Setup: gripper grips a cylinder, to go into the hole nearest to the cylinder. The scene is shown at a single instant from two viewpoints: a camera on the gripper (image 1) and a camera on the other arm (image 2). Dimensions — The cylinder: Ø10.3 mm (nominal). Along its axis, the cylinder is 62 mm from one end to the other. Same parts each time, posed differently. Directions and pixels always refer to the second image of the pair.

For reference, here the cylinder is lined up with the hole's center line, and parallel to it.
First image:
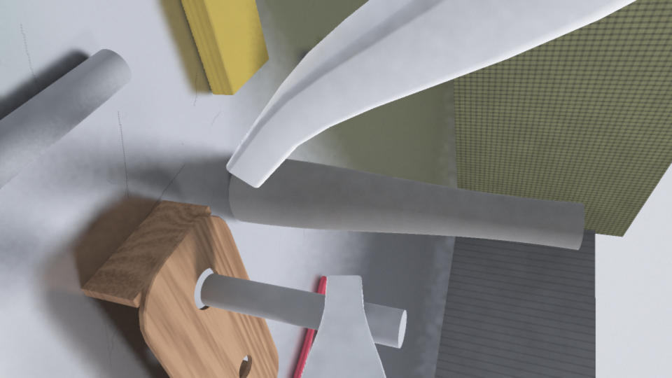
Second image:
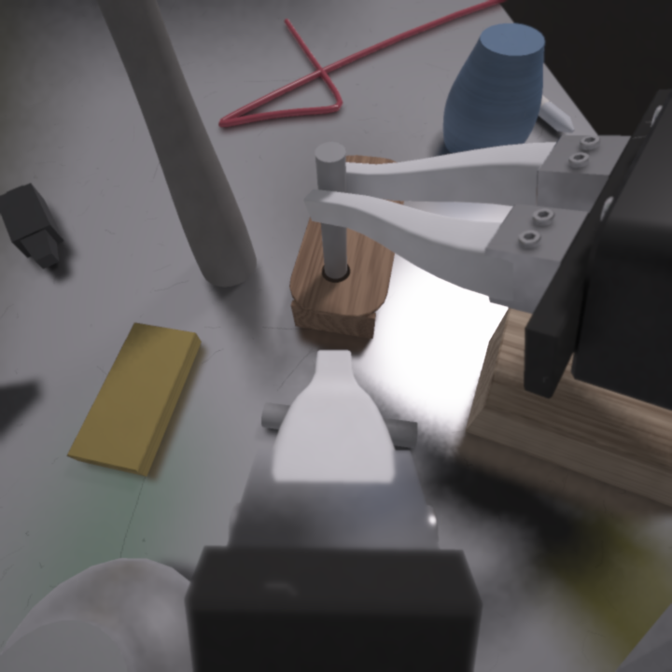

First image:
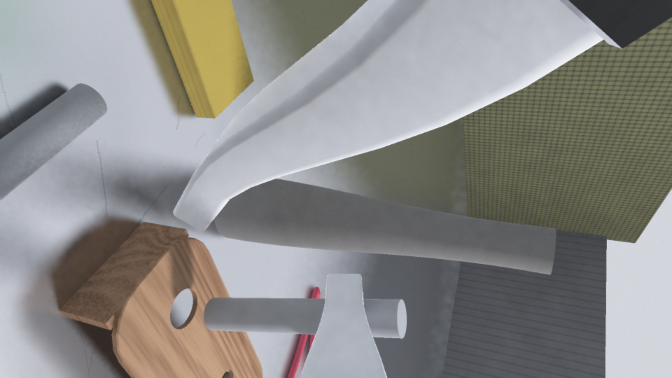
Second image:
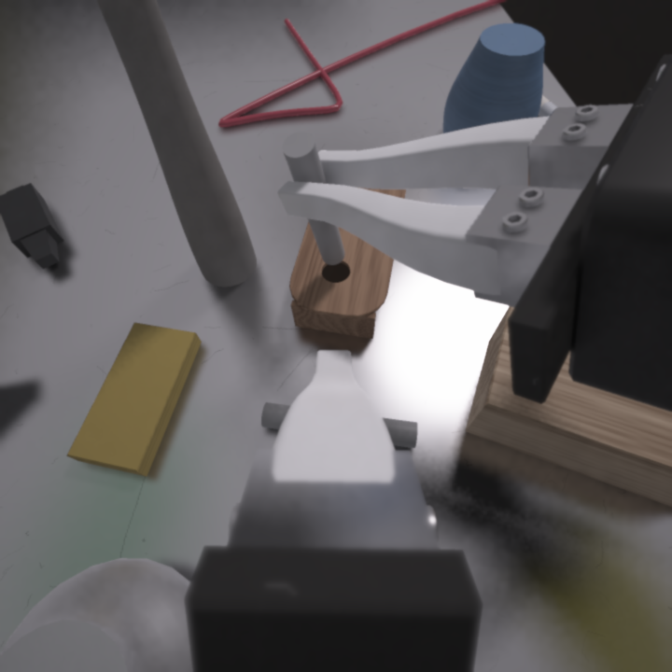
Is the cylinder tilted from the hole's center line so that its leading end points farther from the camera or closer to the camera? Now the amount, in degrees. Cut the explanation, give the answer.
Farther, 7.3°

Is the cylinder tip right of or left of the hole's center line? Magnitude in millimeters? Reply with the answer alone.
Left, 0.8 mm

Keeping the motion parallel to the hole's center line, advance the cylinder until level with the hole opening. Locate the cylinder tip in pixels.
[334, 271]

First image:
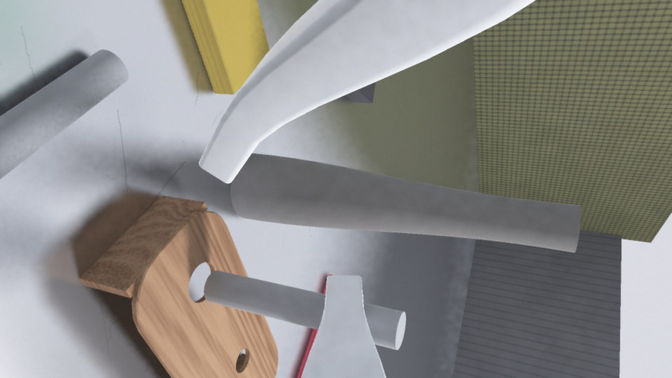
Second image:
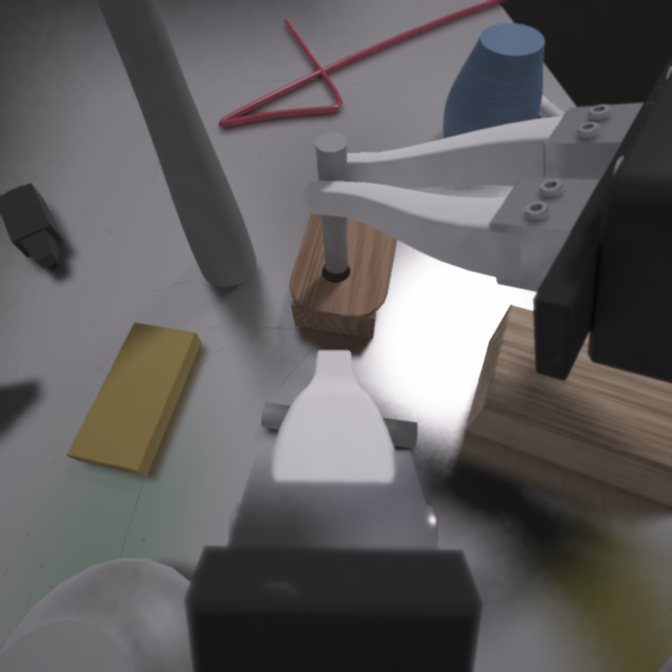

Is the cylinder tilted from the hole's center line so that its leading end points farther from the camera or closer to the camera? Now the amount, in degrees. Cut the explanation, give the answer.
0.0°

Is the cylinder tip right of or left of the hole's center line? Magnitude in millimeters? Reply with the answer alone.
Right, 0.4 mm

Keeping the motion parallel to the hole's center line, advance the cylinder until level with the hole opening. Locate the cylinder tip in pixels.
[336, 271]

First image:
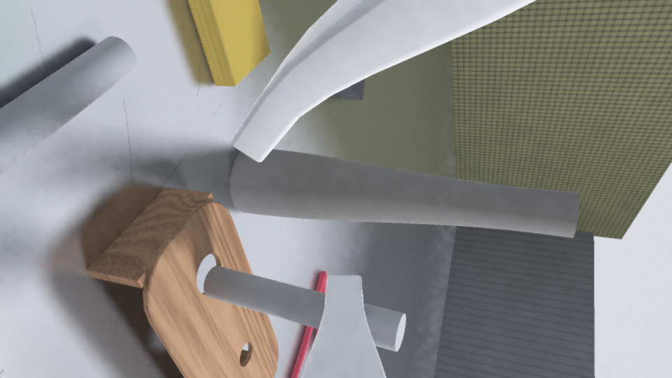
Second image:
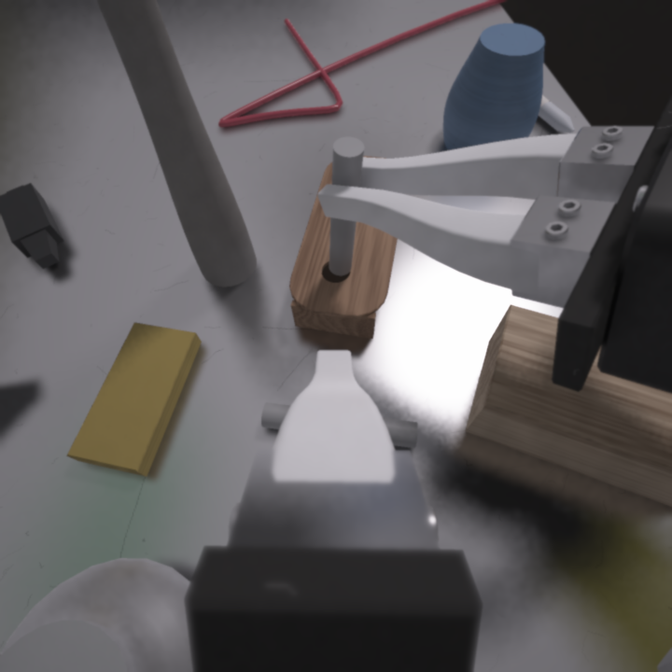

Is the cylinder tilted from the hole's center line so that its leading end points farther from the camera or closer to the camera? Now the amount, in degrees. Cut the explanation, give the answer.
Farther, 0.1°

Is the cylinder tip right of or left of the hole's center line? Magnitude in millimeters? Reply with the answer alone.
Right, 2.1 mm

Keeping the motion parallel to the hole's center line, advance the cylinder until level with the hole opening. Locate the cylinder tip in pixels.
[340, 270]

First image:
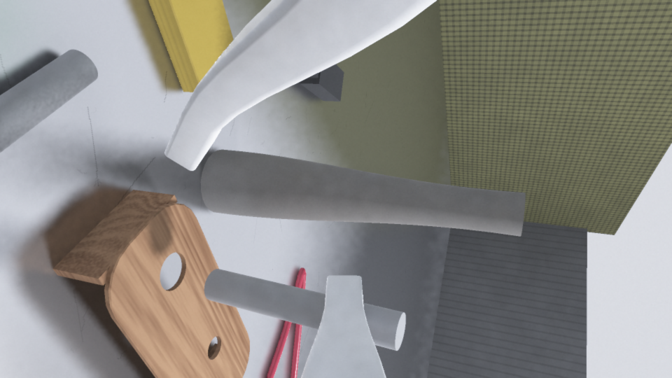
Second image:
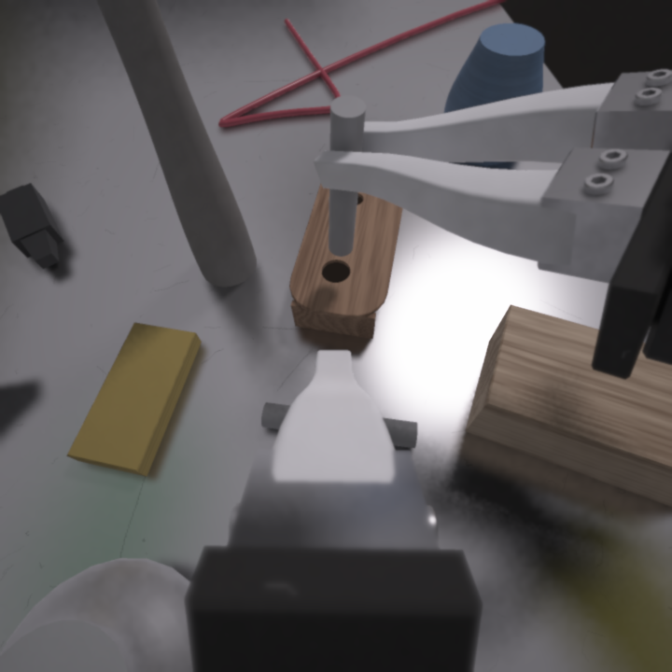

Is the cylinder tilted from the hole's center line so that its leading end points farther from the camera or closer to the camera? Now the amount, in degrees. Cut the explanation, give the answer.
Farther, 1.6°

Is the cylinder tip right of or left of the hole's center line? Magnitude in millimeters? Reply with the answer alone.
Right, 2.5 mm

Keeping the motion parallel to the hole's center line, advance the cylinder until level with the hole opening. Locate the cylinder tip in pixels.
[341, 274]
